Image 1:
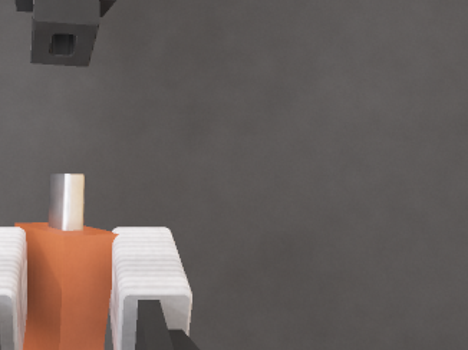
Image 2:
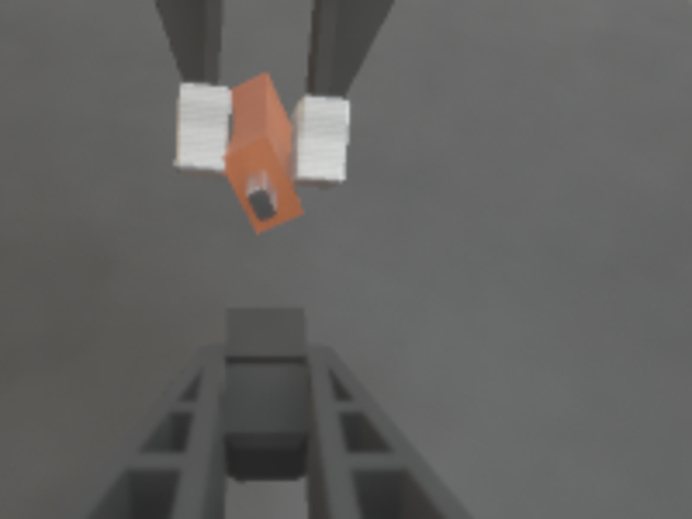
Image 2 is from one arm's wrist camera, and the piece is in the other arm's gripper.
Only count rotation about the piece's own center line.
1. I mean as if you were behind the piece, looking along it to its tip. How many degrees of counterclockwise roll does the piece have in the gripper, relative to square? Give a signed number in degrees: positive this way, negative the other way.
-31.2

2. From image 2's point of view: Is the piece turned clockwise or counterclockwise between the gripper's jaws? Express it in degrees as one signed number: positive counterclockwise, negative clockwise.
31.2

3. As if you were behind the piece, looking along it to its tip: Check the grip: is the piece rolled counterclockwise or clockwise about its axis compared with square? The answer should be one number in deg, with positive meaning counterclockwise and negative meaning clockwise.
-31.2

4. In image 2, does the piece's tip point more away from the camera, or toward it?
Toward

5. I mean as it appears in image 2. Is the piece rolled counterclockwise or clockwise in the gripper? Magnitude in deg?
31.2° counterclockwise
